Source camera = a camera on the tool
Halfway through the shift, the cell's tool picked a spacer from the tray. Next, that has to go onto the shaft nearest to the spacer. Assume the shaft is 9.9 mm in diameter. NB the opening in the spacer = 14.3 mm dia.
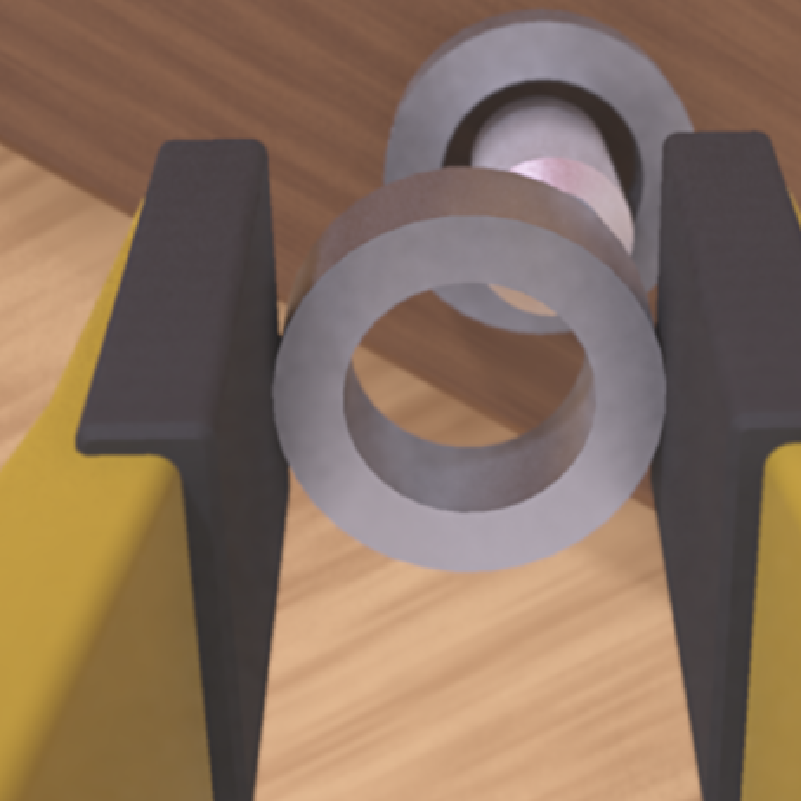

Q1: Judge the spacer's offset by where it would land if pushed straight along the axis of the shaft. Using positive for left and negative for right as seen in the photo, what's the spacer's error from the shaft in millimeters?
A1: +5 mm
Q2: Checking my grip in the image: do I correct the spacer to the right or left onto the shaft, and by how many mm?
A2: Right, 5 mm
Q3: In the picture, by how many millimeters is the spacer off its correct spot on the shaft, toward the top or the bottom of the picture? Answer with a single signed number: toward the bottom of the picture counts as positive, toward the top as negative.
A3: +6 mm
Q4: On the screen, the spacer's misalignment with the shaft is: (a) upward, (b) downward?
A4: (b) downward
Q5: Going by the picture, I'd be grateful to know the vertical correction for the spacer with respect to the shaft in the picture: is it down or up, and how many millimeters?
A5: Up, 6 mm
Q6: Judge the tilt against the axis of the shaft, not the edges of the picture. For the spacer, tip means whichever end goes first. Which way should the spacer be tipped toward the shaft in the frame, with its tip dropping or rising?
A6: dropping
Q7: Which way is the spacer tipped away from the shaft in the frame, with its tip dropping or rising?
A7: rising
